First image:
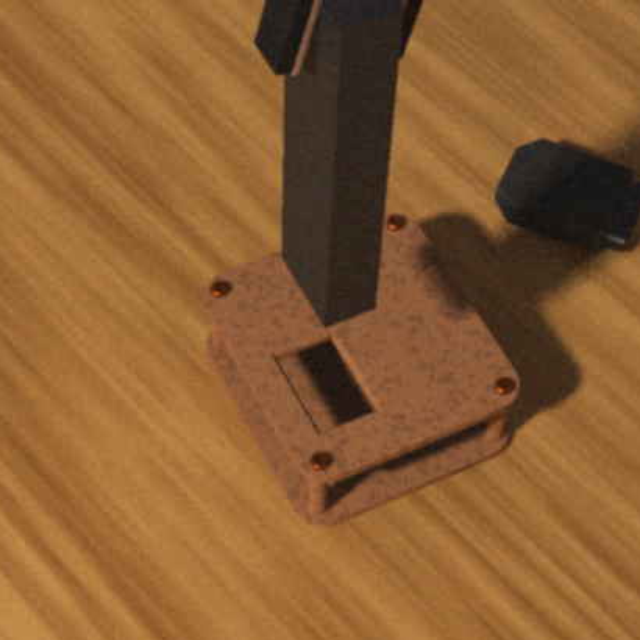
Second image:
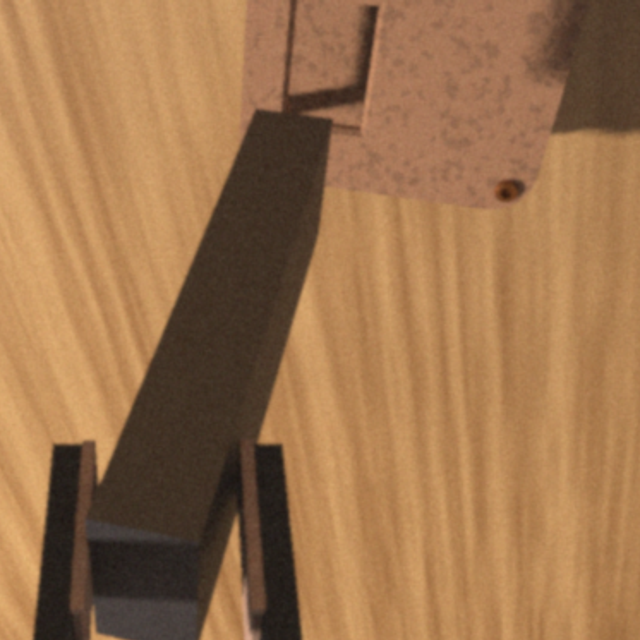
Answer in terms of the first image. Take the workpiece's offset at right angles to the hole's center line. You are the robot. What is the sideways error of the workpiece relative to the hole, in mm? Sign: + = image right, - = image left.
-0.9 mm
